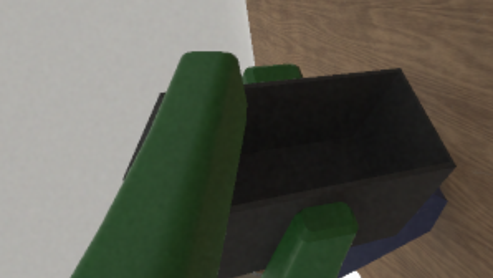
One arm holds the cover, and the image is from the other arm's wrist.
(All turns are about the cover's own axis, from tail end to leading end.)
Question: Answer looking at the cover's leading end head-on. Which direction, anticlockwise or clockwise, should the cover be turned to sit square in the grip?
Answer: clockwise
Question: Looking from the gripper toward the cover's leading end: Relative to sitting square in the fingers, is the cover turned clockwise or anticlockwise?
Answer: clockwise
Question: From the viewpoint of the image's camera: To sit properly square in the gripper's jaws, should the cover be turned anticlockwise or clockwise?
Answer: clockwise
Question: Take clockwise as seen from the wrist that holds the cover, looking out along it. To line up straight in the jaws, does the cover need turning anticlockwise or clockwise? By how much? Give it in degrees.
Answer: anticlockwise, 6.3°
